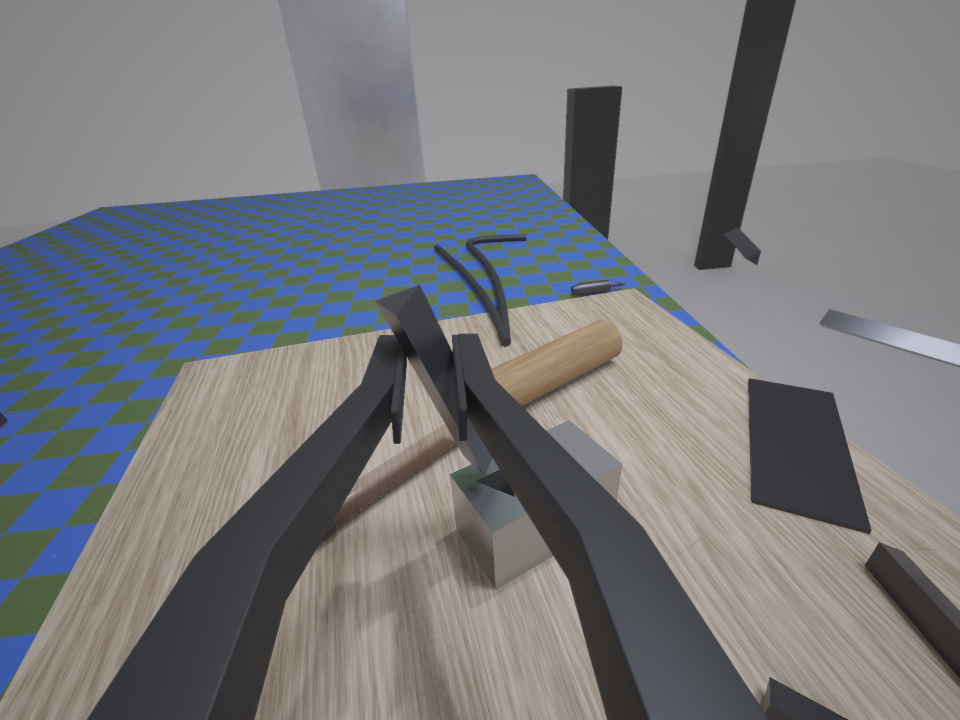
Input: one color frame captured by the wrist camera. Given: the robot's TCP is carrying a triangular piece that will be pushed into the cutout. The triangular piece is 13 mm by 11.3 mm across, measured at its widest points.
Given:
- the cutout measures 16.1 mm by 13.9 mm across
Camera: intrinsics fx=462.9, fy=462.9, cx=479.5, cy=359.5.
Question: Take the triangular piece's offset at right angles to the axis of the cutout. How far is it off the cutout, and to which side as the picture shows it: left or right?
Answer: 6.2 mm to the left

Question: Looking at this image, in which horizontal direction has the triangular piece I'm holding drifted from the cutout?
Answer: To the left.

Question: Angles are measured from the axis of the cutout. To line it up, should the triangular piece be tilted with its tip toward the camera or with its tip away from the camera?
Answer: Tilt it 8.3° with its tip toward the camera.

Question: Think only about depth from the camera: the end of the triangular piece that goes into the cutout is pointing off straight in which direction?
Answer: Away from the camera

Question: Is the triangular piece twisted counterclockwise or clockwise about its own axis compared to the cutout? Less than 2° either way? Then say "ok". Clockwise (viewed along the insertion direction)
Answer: Clockwise

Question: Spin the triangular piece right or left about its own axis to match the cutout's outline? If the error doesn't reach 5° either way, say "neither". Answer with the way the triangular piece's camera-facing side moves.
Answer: Right

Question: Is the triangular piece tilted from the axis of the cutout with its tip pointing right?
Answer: Yes

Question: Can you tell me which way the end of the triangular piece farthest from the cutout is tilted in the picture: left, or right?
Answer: Left

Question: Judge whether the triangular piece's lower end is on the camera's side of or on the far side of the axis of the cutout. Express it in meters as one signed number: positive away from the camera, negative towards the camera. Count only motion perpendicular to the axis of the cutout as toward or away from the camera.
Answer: +0.0018

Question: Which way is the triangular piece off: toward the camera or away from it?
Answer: Away from the camera, 1.8 mm.
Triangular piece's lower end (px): [481, 458]
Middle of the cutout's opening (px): [500, 480]
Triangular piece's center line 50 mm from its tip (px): [427, 356]
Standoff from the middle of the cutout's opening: 0.0090 m
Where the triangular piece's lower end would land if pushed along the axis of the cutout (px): [483, 477]
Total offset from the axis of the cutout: 0.0065 m
